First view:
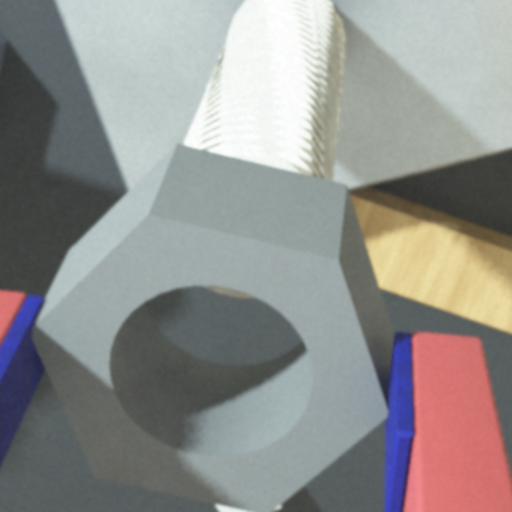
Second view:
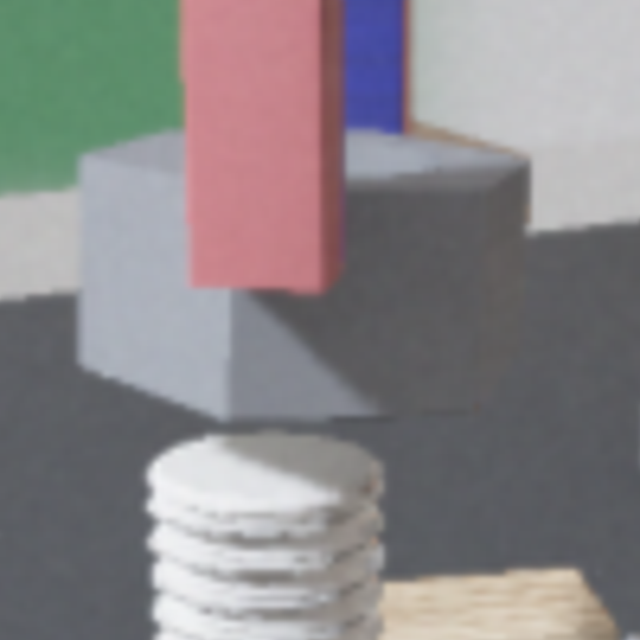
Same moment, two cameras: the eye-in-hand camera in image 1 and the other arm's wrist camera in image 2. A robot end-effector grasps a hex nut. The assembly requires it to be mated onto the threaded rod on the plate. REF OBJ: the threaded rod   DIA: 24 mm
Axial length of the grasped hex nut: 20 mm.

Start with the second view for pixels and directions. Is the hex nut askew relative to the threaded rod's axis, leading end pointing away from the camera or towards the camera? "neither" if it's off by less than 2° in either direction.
neither
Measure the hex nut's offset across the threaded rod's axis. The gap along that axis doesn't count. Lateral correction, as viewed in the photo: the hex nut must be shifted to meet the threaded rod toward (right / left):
Left
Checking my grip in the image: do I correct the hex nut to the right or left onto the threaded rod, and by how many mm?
Left, 4.2 mm
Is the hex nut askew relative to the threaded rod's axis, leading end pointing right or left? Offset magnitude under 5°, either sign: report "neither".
neither
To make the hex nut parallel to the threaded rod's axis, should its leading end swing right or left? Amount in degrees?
right, 2°
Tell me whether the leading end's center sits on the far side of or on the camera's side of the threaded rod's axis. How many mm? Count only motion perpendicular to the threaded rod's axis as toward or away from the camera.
camera's side, 0.8 mm
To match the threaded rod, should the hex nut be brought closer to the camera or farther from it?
Farther
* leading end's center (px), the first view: (232, 288)
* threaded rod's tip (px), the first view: (243, 226)
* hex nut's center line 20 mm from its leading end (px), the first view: (211, 372)
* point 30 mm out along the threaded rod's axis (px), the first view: (217, 333)
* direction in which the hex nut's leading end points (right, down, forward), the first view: [0.04, -0.43, 0.90]
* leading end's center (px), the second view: (306, 362)
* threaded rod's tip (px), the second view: (265, 463)
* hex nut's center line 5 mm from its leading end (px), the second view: (307, 313)
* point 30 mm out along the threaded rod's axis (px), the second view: (261, 164)
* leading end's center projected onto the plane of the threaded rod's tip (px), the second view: (307, 465)
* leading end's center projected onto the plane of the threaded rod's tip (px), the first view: (240, 253)
